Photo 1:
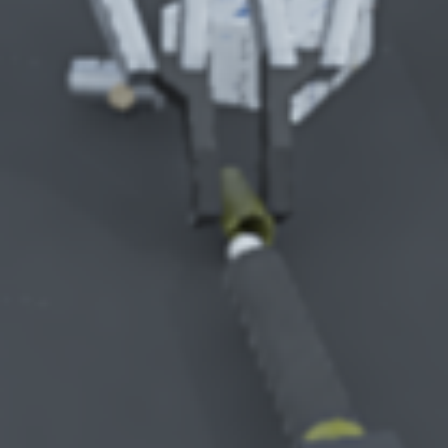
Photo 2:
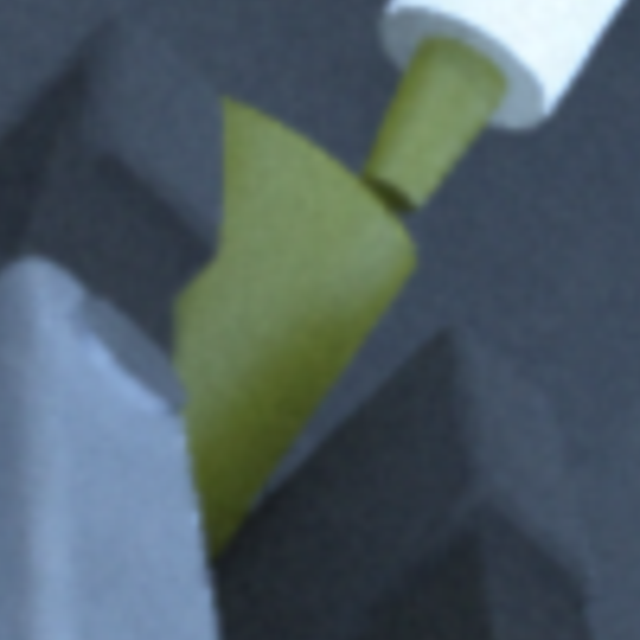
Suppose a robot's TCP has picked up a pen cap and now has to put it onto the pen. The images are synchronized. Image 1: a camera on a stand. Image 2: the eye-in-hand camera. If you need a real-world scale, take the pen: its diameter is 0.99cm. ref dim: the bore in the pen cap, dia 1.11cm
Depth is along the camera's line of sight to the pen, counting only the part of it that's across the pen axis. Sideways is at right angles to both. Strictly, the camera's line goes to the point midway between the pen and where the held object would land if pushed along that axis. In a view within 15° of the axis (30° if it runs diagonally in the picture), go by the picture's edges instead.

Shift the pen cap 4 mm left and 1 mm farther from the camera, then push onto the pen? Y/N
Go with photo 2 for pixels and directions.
No. That move goes the wrong way. Tilt the pen cap's rear end 3° right and 8° closer to the camera, pivoting on its leading end. Move the pen cap 4 mm right and 1 mm farther from the camera. Then slide it straight on.
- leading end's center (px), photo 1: (251, 232)
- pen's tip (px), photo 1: (239, 237)
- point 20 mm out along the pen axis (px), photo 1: (225, 204)
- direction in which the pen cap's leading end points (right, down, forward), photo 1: [0.18, 0.23, -0.96]
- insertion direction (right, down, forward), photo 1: [0.19, 0.37, -0.91]
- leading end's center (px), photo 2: (296, 180)
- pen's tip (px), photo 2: (386, 195)
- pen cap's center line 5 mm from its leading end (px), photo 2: (234, 268)
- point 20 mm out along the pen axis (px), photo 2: (169, 558)
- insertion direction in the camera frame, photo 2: [0.49, -0.75, 0.44]
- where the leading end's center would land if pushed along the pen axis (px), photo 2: (319, 141)
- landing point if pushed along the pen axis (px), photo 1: (253, 236)
